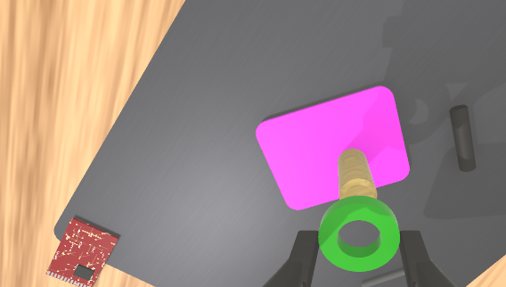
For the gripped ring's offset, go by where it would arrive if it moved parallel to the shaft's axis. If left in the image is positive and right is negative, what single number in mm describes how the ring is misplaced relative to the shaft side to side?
+2.0 mm
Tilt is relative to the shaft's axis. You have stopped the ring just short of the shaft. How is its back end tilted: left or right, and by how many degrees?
Left, 5°
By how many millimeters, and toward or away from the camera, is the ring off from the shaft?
10.7 mm away from the camera.
